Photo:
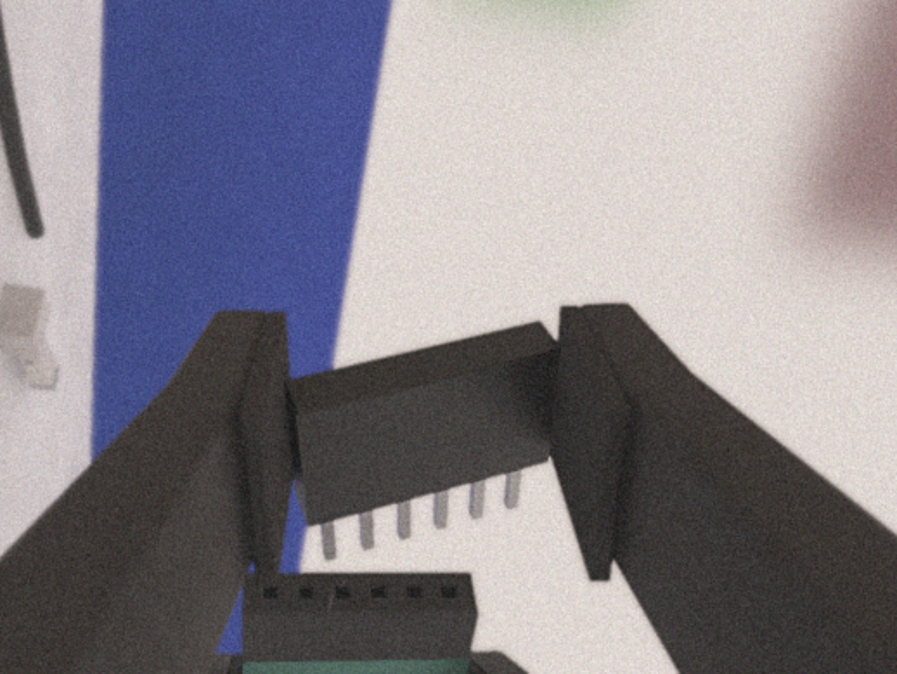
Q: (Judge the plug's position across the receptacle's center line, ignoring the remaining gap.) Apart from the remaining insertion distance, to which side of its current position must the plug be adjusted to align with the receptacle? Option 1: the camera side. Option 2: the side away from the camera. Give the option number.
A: 2
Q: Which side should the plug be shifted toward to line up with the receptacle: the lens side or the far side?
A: the far side
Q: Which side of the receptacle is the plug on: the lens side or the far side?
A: the lens side
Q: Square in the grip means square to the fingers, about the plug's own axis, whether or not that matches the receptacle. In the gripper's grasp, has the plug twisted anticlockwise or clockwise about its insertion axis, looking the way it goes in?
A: Anticlockwise
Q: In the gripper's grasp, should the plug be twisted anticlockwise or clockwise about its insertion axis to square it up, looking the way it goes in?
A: Clockwise
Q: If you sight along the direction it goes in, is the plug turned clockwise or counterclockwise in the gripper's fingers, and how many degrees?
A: Counterclockwise, 18.6 degrees
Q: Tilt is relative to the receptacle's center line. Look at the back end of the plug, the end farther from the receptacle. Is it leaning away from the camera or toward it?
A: Toward it
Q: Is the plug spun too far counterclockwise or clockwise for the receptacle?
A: Counterclockwise
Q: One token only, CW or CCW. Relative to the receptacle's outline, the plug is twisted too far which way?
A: CCW
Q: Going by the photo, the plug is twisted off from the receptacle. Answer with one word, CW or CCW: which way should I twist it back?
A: CW
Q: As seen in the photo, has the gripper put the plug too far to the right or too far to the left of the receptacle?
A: It has put it too far to the right.
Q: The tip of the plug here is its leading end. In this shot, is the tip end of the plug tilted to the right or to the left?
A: It's tilted to the right.
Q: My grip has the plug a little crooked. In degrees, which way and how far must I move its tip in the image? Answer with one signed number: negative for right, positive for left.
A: 5.0°
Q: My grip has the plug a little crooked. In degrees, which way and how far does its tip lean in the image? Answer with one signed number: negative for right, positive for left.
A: -5.0°
